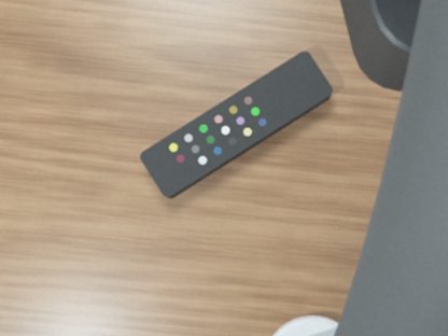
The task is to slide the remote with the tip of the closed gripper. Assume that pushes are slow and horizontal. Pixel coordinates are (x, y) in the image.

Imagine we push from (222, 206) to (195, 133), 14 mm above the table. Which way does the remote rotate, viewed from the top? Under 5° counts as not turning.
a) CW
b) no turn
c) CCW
a
